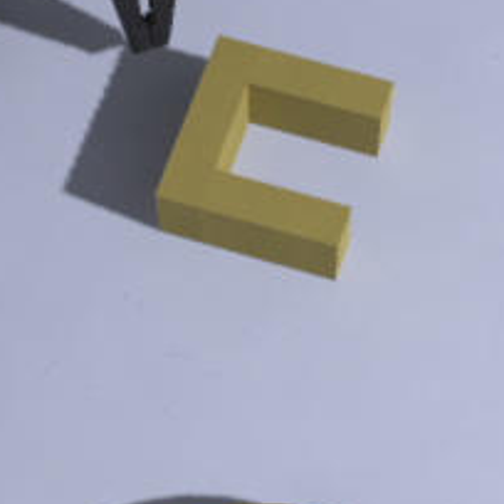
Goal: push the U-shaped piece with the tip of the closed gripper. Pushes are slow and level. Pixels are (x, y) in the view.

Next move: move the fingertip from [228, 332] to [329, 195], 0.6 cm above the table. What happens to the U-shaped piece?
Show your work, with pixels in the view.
In the view, it goes mostly up.
The center of mass is at [262, 153]. Projected to the push's height, it's at [262, 164].
The push's line passes right of the center of mass.
Pushing up, right of the center of mass, turns it counterclockwise.
Answer: It slides, and turns counterclockwise by about 35° (seen from above).
